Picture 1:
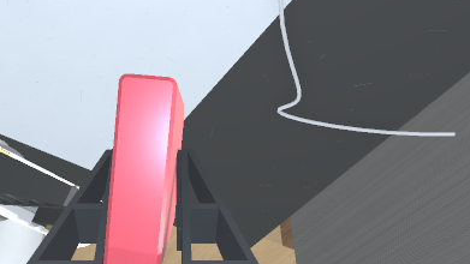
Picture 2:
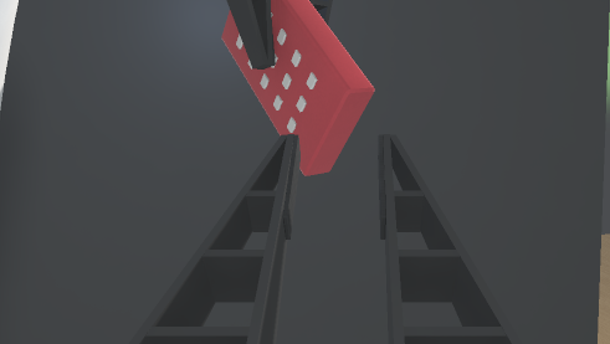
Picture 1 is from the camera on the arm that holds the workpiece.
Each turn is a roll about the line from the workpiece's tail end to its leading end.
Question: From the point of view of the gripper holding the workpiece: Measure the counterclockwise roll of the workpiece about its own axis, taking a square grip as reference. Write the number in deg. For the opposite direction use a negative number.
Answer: -5
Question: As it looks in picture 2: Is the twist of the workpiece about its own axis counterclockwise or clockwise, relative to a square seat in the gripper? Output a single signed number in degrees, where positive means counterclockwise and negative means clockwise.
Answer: 5
